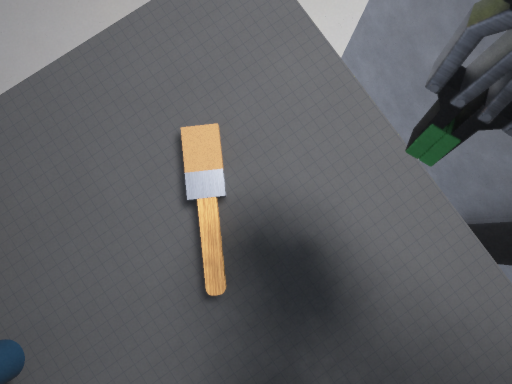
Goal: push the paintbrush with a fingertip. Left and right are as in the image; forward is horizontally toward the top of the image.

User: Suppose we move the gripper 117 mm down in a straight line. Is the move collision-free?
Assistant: Yes.
